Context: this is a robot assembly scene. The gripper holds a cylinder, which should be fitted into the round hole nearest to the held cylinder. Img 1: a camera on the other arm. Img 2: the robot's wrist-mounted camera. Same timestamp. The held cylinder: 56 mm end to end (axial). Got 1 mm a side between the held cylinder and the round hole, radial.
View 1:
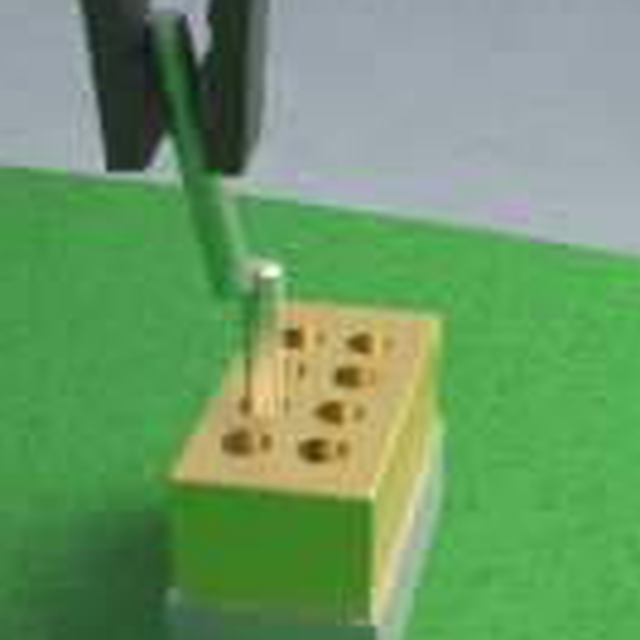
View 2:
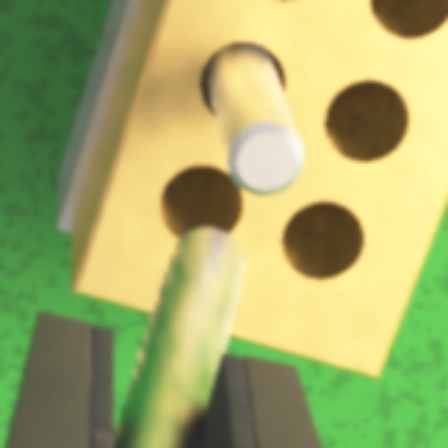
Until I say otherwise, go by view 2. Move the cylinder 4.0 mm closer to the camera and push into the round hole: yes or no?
No. That move goes the wrong way. Tilt the cylinder's back end 12° right and 6° closer to the camera, pivoting on its tip. Move the cylinder 4.0 mm farther from the camera. Then push it straight in.
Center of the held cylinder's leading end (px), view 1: (233, 292)
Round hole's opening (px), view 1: (245, 443)
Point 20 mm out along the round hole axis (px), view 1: (241, 348)
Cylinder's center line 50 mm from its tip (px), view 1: (171, 49)
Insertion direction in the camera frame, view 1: [-0.03, 0.77, 0.64]
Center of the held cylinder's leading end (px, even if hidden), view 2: (209, 258)
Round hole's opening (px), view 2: (201, 205)
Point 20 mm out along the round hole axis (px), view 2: (212, 263)
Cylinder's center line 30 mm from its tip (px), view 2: (165, 413)
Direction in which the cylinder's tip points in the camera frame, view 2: [0.17, -0.52, 0.84]
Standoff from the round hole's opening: 29.6 mm
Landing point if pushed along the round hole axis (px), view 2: (193, 172)
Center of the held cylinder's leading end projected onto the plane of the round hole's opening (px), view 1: (238, 432)
